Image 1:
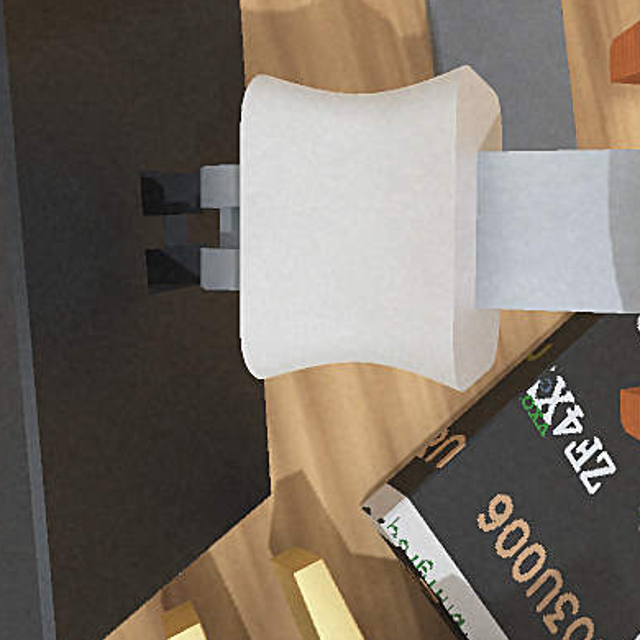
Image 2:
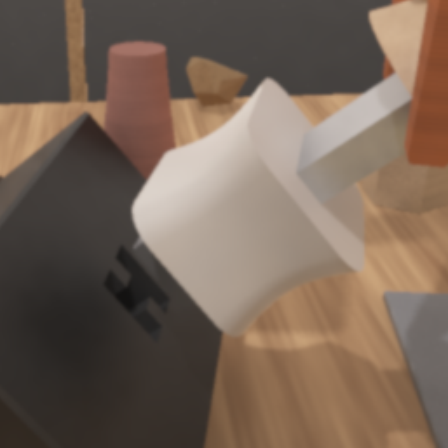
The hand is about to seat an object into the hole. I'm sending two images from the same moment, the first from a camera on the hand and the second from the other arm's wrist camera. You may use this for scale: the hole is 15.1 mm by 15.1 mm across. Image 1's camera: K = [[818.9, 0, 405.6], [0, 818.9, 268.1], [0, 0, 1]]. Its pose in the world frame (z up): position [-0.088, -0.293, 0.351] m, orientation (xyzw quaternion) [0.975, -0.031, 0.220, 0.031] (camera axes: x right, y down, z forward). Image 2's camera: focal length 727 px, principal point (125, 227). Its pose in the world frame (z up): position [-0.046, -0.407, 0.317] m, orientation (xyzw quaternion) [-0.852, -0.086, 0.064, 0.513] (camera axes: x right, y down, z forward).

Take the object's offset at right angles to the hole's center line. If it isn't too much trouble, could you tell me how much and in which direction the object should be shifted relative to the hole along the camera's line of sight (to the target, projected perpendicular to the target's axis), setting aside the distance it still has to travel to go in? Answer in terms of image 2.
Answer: 0.7 mm away from the camera
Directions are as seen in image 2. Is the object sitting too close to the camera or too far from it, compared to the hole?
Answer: Too close
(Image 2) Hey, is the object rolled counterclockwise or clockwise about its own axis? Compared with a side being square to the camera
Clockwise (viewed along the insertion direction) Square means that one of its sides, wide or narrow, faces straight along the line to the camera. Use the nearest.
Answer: Counterclockwise
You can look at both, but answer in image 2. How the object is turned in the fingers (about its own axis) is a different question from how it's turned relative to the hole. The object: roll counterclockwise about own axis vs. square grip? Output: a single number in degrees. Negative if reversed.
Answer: 0
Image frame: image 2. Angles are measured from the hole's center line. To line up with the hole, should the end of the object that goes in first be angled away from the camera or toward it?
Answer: toward
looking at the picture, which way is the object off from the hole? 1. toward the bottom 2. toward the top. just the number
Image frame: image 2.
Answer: 2
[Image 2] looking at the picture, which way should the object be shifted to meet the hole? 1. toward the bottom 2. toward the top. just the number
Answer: 1
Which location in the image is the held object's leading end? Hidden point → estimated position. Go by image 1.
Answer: (228, 228)
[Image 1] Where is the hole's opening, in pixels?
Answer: (176, 230)
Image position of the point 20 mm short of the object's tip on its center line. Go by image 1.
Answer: (383, 229)
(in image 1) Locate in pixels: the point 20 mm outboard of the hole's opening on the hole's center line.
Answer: (322, 223)
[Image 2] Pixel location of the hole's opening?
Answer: (138, 292)
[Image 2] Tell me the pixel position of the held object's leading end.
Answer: (165, 261)
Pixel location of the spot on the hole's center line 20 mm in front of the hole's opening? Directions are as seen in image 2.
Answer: (223, 239)
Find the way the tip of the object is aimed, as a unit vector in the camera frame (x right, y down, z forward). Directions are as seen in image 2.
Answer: [-0.71, 0.50, 0.49]
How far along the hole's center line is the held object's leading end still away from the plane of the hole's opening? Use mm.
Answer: 8.6 mm
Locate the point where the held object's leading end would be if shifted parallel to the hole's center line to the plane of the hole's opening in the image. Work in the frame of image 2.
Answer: (130, 283)
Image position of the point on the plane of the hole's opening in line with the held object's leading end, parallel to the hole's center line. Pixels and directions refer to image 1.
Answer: (167, 230)
